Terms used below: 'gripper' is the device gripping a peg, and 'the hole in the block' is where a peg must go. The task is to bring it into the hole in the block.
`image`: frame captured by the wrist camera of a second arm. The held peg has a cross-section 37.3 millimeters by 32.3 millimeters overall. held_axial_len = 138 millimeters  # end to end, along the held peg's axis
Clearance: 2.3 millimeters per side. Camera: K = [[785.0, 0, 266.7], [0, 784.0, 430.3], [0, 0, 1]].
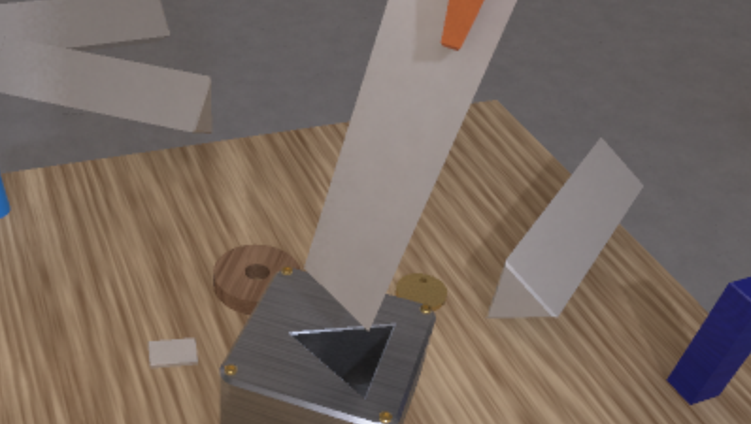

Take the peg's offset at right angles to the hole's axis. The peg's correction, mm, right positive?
2.0 mm

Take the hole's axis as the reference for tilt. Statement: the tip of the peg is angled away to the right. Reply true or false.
false

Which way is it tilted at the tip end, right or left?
left

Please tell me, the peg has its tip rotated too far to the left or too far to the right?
Too far to the left.

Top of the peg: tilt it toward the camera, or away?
Away

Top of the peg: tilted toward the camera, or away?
Toward
